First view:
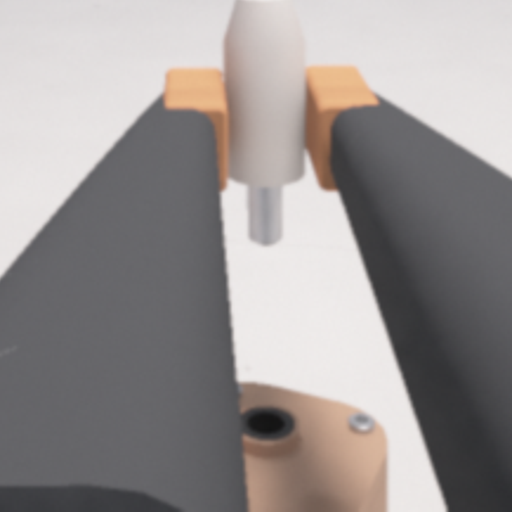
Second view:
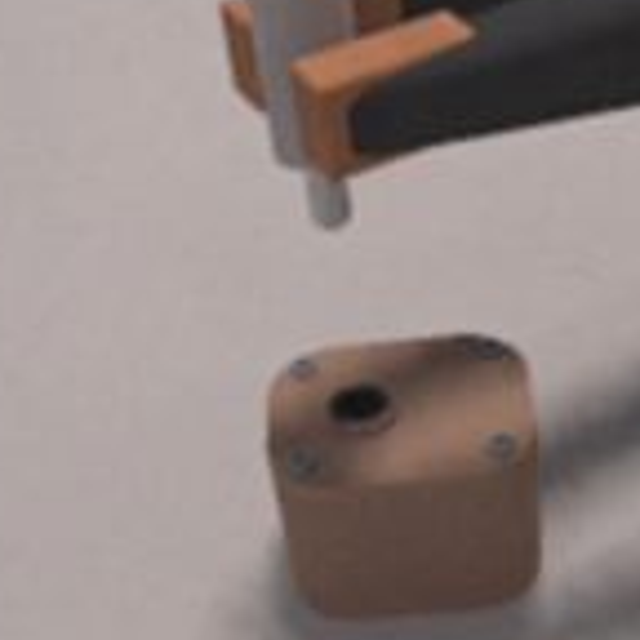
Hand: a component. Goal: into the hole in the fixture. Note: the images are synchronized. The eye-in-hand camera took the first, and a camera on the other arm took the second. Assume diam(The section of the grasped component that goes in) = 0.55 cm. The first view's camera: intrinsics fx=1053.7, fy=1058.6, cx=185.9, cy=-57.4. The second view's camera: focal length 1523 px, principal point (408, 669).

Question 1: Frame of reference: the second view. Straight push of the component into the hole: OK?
Yes. It's lined up and straight, so guide it straight in.
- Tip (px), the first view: (265, 240)
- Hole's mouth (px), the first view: (265, 423)
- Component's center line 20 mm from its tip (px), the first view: (264, 115)
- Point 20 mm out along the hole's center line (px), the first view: (265, 304)
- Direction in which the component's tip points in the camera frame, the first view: [0.02, 0.99, 0.14]
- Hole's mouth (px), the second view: (360, 404)
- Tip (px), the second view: (332, 222)
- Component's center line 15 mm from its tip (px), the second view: (316, 117)
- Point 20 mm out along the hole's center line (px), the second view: (342, 289)
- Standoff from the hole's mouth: 30.3 mm
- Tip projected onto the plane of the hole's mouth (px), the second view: (360, 404)
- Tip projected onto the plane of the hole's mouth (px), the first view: (266, 423)
